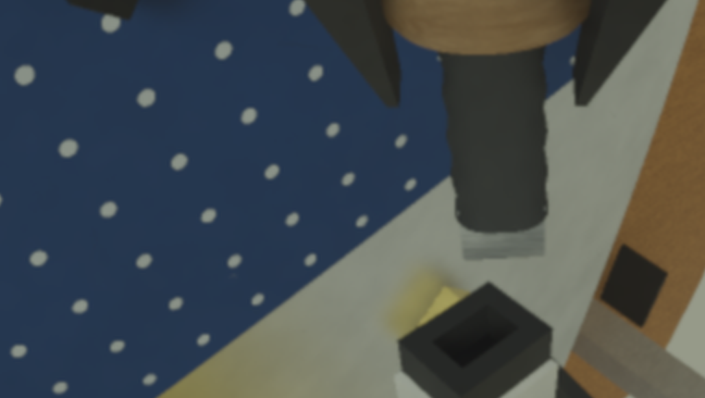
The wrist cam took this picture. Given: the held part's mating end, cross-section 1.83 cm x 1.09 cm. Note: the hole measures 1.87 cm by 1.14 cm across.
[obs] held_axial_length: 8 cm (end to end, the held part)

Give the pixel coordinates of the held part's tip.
(503, 242)

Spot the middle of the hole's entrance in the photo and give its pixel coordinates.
(475, 335)

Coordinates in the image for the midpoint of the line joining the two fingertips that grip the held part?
(487, 89)

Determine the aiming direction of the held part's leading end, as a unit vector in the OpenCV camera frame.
[0.06, 0.86, 0.51]

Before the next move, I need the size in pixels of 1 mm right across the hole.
4.1

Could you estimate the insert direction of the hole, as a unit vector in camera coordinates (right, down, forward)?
[0.01, 0.86, 0.51]

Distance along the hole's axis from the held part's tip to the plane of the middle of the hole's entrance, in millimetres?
25 mm

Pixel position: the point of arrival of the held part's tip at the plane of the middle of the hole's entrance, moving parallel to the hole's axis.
(502, 315)

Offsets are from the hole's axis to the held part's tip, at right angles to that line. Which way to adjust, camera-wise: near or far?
Near.

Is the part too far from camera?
Yes

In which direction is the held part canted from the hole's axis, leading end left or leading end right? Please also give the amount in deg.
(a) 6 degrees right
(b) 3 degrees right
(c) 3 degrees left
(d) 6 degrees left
b

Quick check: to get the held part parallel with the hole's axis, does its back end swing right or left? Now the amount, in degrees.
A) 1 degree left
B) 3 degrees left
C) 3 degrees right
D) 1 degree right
C

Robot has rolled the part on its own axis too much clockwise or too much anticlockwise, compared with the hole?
clockwise

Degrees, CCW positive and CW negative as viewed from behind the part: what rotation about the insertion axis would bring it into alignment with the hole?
43°
